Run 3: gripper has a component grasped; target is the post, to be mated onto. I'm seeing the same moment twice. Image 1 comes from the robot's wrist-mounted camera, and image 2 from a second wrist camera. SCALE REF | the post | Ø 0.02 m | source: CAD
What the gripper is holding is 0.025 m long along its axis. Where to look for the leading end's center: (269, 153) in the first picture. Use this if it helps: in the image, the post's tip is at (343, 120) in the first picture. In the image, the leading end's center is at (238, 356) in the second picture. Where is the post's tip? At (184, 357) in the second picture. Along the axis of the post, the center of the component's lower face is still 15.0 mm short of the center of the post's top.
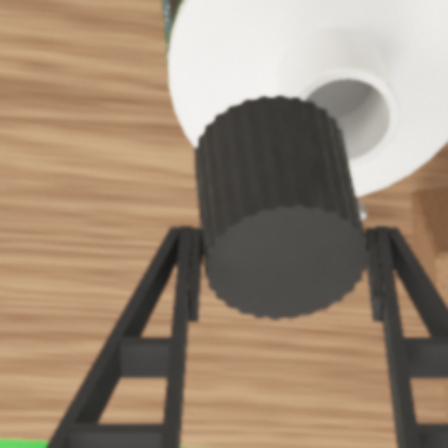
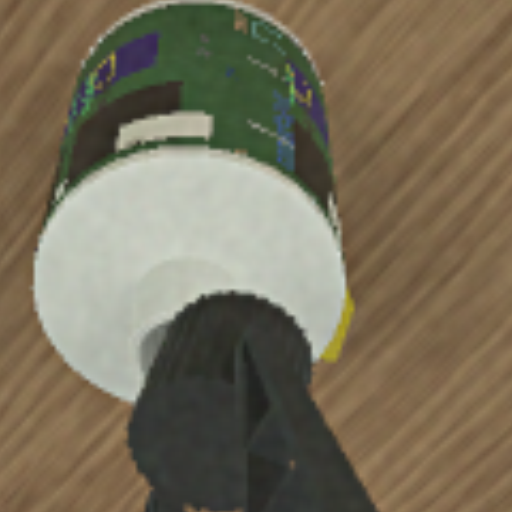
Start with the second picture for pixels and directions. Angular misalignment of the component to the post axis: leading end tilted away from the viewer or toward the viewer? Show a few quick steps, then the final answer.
If it were straight, the component would be seen about 37° from end-on
It's seen about 33° from end-on
Its rear end leans 37 - 33 = 4° toward the viewer, so its leading end points away from the viewer
Final answer: Away
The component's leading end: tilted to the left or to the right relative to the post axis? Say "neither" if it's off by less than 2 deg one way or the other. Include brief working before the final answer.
Leading end at (238, 356)
20 mm back along its center line: (214, 427)
If it were straight, that would be at (237, 438)
The difference has a component of 24.0 px to the left
At about 6.74 px/mm, that's 24.0 / 6.74 = 3.6 mm
Its rear end leans asin(3.6 / 20) = 10° that way, so its leading end points to the right
Final answer: Right
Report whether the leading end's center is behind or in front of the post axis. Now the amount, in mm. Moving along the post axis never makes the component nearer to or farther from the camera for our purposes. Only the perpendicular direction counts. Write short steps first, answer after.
The second picture: leading end at (238, 356), post at (184, 357)
The first picture: leading end at (269, 153), post at (343, 120)
Let g be the gap along the axis, d the offset away from the second picture's camera, and s the offset to the right in the second picture
s ≈ 8.9 mm
In the second picture it looks -0.5 mm out along the axis: 0.61 g + 0.79 d - 0.02 s = -0.5
In the first picture it looks -12.9 mm across the axis (right is positive): 0.99 d - 0.13 s = -12.9
Solving: g = 14.8 mm, d = -11.9 mm
Final answer: In front, 11.9 mm
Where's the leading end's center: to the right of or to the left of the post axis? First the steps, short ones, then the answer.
Leading end at (238, 356), post at (184, 357)
Gap along the axis ≈ 15.0 mm
Pushed straight on, it lands at (238, 303)
Its miss has a component of 52.1 px to the right
Scale that way ≈ 5.83 px/mm
Offset = 52.1 / 5.83 = 8.9 mm
Final answer: Right
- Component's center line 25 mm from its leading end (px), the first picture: (287, 264)
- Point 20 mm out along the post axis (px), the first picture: (362, 180)
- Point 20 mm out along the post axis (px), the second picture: (180, 431)
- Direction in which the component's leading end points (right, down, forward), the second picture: [0.21, -0.56, 0.80]
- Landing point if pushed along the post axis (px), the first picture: (259, 109)
